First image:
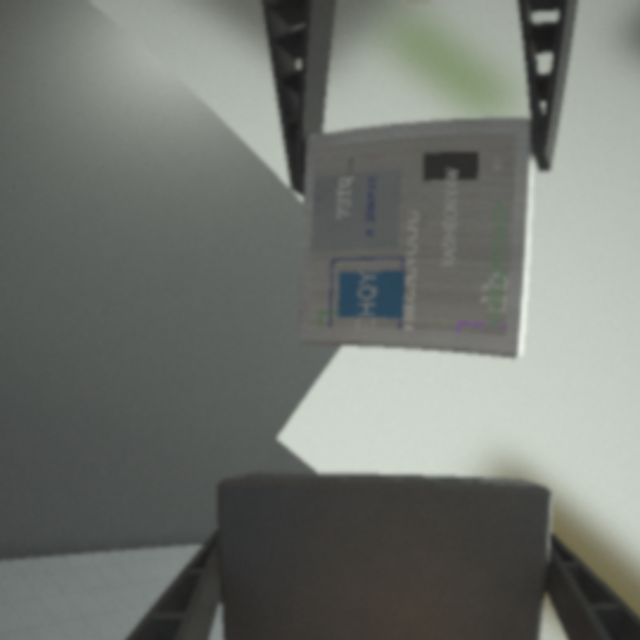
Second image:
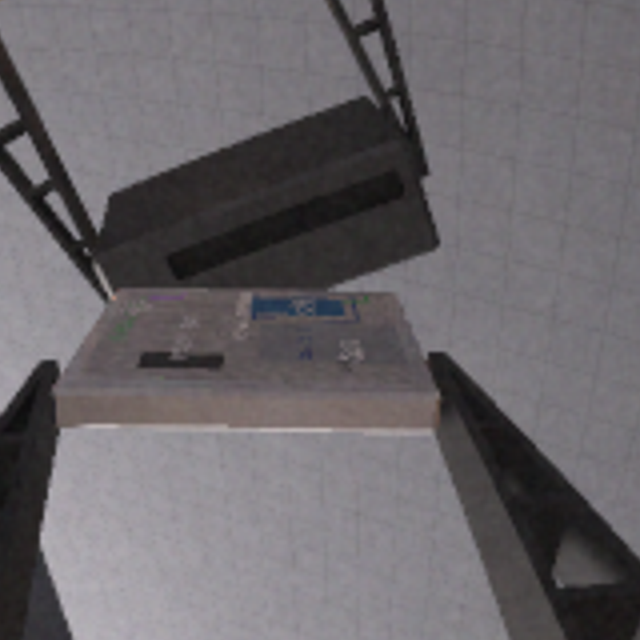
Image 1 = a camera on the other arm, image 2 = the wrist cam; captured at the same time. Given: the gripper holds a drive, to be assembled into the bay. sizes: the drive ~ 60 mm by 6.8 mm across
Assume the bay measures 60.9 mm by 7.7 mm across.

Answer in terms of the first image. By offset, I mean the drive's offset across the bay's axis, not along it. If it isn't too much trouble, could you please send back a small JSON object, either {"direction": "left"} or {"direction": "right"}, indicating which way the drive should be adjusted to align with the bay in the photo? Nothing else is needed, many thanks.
{"direction": "left"}
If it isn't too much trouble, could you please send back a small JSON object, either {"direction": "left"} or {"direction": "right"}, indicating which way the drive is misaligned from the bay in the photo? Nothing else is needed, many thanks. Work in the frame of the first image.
{"direction": "right"}
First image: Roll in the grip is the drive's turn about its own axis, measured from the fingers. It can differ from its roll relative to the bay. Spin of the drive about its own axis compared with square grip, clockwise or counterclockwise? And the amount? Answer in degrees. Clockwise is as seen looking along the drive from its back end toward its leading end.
Clockwise, 0.5 deg
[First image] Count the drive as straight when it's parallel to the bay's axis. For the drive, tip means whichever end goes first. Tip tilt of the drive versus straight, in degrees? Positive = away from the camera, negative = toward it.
+10.8°
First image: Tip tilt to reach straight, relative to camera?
10.8° toward the camera.
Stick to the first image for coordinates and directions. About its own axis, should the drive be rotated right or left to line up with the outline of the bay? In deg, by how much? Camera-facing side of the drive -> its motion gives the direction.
Right, 21.5 deg
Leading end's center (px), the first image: (404, 348)
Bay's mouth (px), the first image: (359, 477)
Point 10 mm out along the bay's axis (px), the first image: (359, 438)
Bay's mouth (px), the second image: (285, 224)
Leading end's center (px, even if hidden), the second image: (256, 303)
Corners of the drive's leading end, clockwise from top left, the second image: (121, 291), (392, 295), (391, 317), (122, 313)
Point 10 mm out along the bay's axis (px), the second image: (289, 239)
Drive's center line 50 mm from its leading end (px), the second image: (246, 385)
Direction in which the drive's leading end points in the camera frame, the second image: [0.05, -0.41, 0.91]
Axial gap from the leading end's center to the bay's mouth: 33.5 mm
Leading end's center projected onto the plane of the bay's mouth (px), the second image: (247, 246)
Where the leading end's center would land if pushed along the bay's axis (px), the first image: (401, 477)
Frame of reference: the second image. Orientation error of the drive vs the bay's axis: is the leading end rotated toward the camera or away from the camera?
Away
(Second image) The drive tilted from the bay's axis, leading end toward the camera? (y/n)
No
